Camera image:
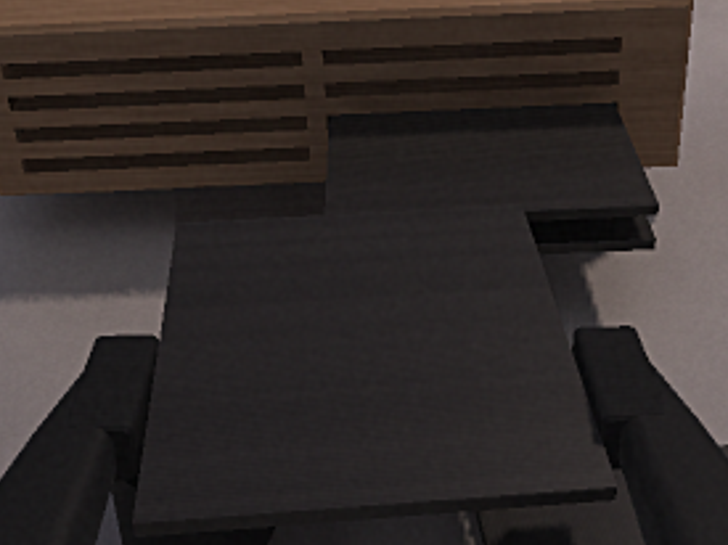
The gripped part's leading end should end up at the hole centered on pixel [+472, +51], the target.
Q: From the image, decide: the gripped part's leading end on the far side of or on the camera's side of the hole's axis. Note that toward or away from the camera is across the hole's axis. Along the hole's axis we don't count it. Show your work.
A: Leading end at [351, 218], hole at [472, 51]
Gap along the axis ≈ 38.0 mm
Pushed straight in, it lands at [352, 104]
Its miss has a component of 41.6 px away from the camera
Scale that way ≈ 4.42 px/mm
Offset = 41.6 / 4.42 = 9.4 mm
So: far side
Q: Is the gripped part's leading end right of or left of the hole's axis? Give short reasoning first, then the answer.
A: Leading end at [351, 218], hole at [472, 51]
Gap along the axis ≈ 38.0 mm
Pushed straight in, it lands at [352, 104]
Its miss has a component of 124.2 px left
Scale that way ≈ 5.04 px/mm
Offset = 124.2 / 5.04 = 24.6 mm
So: left
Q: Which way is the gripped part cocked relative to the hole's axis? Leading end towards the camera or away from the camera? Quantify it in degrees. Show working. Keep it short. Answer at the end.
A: Leading end at [351, 218]
50 mm back along its center line: [374, 463]
If it were straight, that would be at [349, 460]
The difference has a component of 5.9 px away from the camera
At about 5.8 px/mm, that's 5.9 / 5.8 = 1.0 mm
Its back end leans asin(1.0 / 50) = 1° that way, so its leading end points towards the camera
So: 1 degree towards
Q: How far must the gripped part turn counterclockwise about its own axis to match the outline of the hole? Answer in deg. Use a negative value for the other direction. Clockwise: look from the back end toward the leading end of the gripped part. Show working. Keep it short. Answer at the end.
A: Across its leading end, its midline runs from [178, 228] to [520, 209]
Matched to the hole, that would run from [178, 233] to [520, 204]
So it's rolled about 2° clockwise
So: 2
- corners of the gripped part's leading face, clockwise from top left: [177, 222], [521, 204], [520, 215], [178, 234]
